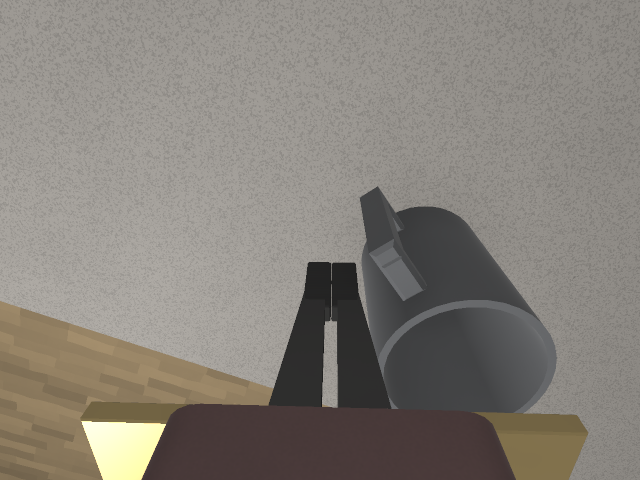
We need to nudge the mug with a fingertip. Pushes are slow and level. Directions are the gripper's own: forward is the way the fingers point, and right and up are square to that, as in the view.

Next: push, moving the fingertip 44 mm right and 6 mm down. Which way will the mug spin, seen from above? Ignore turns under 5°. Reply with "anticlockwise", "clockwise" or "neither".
clockwise

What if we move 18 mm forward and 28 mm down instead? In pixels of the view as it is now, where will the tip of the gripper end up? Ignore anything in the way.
(331, 297)

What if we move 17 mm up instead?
(332, 236)

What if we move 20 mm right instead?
(375, 269)

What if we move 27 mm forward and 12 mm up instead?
(332, 221)
